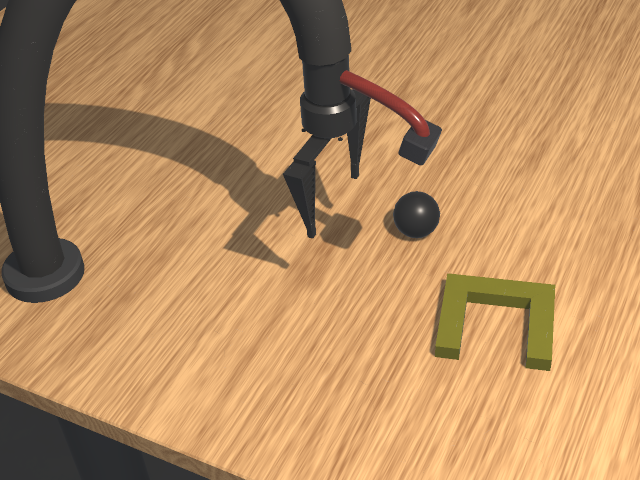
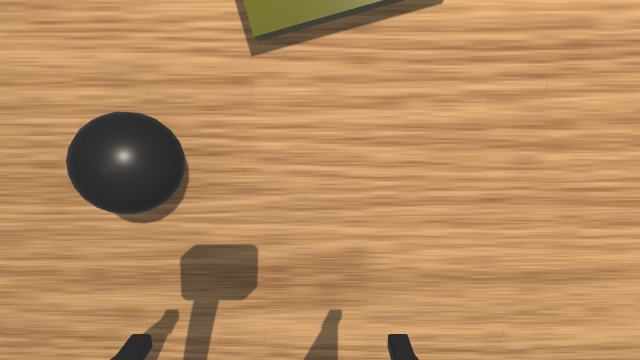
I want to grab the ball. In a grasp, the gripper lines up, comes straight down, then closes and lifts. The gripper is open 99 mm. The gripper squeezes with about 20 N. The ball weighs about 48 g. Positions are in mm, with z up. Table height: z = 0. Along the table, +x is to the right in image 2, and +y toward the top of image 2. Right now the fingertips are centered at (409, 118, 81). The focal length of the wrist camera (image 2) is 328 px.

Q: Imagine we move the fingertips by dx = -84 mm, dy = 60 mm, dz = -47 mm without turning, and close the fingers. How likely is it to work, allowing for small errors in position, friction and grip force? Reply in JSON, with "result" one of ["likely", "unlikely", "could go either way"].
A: {"result": "could go either way"}

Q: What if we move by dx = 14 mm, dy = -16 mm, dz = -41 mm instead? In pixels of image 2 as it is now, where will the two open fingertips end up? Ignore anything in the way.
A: (218, 310) and (396, 309)

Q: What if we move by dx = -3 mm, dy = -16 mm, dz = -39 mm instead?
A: (185, 311) and (365, 311)

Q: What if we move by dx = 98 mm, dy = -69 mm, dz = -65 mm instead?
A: (360, 354) and (508, 354)
